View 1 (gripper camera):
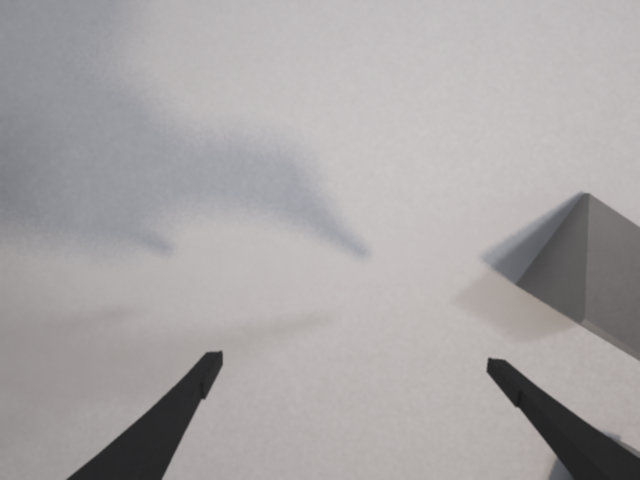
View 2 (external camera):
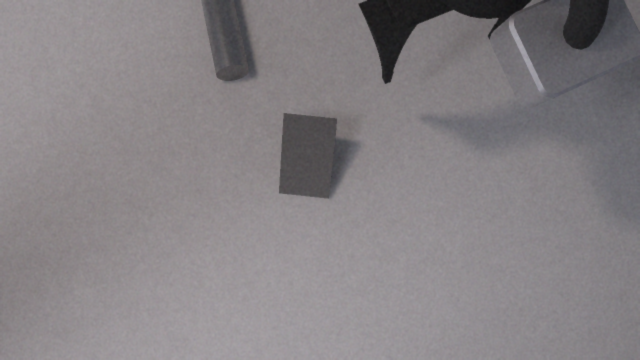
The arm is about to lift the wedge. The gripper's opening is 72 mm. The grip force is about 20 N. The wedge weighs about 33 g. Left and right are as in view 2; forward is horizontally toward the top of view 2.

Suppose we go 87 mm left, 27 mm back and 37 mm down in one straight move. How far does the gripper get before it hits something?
About 52 mm
